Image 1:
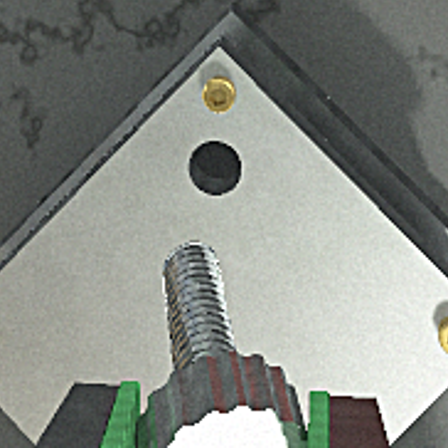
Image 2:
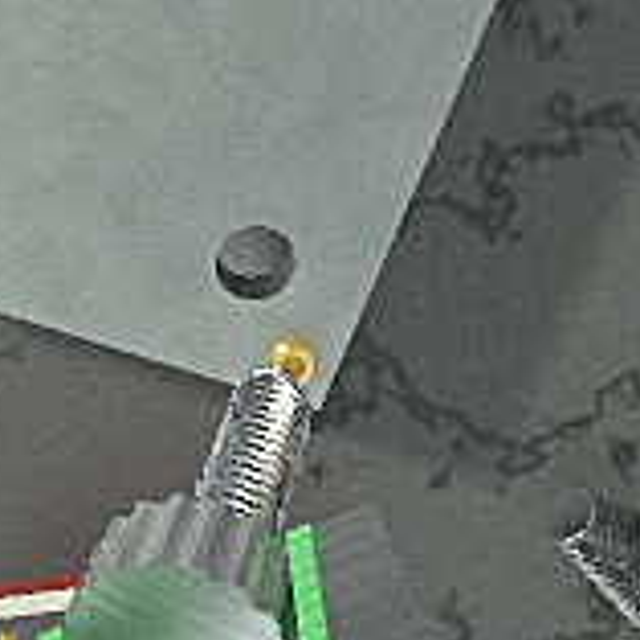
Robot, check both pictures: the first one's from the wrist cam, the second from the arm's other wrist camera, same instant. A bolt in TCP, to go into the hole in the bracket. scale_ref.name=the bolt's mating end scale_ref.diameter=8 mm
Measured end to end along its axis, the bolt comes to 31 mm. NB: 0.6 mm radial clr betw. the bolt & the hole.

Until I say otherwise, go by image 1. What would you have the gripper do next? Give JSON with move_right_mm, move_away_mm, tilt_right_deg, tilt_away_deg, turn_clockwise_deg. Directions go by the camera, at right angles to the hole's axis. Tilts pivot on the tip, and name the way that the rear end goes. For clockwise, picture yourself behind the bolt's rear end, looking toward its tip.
{"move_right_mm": 0.0, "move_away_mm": 0.1, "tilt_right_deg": -18, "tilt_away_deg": -1, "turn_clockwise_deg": 0}
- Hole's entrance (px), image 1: (215, 168)
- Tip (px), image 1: (189, 266)
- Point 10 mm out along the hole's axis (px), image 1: (206, 203)
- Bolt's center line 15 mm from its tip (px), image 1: (204, 359)
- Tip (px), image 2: (274, 403)
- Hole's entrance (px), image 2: (255, 263)
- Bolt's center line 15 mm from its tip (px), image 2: (235, 515)
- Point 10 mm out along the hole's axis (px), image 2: (262, 313)
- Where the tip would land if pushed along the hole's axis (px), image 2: (255, 263)
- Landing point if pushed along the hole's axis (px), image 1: (215, 167)
